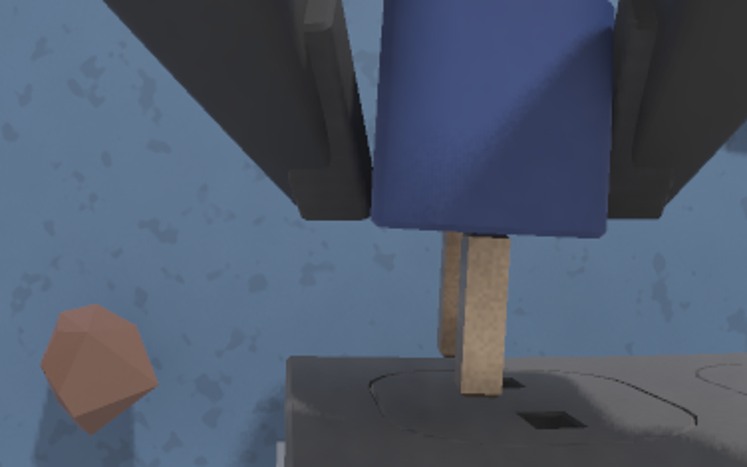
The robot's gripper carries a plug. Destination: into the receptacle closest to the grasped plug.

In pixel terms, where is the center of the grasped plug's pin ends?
(464, 371)
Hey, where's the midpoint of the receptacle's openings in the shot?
(521, 399)
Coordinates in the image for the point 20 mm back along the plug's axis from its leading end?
(473, 195)
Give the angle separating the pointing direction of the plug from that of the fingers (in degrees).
58
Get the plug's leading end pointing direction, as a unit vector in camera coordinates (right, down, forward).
[-0.05, 1.00, 0.03]
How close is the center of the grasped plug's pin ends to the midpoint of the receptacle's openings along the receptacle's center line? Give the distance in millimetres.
3.6 mm
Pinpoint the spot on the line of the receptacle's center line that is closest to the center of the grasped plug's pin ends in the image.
(523, 369)
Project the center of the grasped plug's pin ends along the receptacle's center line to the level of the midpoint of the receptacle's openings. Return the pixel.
(463, 401)
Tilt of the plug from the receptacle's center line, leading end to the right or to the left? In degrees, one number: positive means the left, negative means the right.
1
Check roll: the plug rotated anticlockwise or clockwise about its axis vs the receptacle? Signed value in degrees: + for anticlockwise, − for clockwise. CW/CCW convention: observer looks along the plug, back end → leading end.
-5
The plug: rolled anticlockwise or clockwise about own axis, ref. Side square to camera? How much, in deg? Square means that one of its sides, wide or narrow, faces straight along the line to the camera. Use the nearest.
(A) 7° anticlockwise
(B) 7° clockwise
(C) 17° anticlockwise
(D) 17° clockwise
A
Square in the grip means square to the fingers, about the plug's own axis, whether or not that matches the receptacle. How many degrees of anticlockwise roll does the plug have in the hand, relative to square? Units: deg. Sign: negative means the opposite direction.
8
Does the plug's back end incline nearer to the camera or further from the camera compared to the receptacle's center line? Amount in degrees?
1° nearer
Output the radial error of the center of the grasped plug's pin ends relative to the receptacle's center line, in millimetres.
7.3
